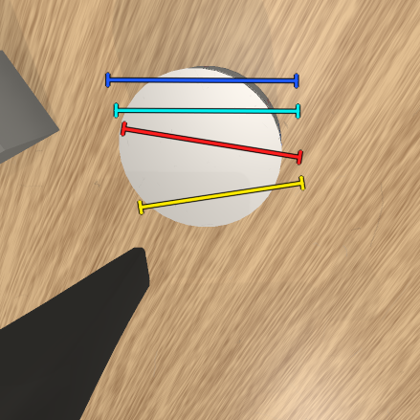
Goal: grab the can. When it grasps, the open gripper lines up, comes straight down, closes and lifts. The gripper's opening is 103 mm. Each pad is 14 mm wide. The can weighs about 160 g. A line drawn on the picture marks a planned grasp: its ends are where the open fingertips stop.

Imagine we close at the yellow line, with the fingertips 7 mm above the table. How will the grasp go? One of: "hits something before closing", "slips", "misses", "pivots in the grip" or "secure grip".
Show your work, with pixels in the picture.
Open fingertips: [140, 207] and [302, 182]
Way in: clear.
The fingers overlap it by 28 mm from their tips.
They meet a corner or a slope.
That's too steep for friction to hold.
Answer: slips
